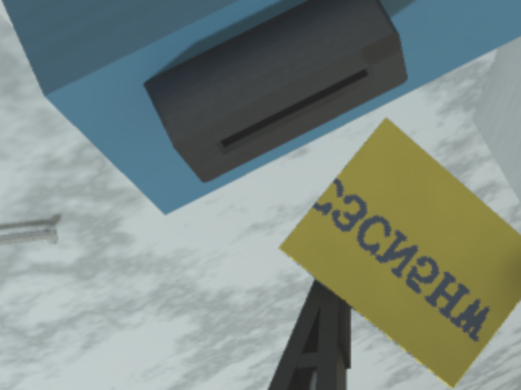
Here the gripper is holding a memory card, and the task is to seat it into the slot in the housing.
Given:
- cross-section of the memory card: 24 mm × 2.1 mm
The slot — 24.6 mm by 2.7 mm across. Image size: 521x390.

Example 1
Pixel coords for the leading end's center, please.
[332, 182]

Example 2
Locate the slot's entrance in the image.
[296, 110]

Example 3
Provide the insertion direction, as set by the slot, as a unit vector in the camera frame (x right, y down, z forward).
[-0.46, -0.86, 0.24]

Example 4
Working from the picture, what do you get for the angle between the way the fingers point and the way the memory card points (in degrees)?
71.6

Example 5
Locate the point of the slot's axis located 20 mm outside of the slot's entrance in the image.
[354, 220]

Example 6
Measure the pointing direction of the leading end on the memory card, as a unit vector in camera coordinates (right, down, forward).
[-0.76, -0.62, -0.21]

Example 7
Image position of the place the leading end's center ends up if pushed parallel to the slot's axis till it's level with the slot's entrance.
[284, 91]

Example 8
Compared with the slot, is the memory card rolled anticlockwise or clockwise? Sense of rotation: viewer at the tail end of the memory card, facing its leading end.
clockwise

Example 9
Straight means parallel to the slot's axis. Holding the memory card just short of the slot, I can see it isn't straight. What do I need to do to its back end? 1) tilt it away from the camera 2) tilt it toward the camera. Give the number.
2

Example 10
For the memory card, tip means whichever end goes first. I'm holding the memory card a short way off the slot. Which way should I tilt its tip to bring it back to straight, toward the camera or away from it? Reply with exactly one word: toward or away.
away

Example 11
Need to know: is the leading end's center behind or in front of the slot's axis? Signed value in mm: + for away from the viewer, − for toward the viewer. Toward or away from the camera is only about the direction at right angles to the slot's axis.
-6

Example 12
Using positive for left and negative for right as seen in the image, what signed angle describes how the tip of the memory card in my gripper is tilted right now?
22.5°

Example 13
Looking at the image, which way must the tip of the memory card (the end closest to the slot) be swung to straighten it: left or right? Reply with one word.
right
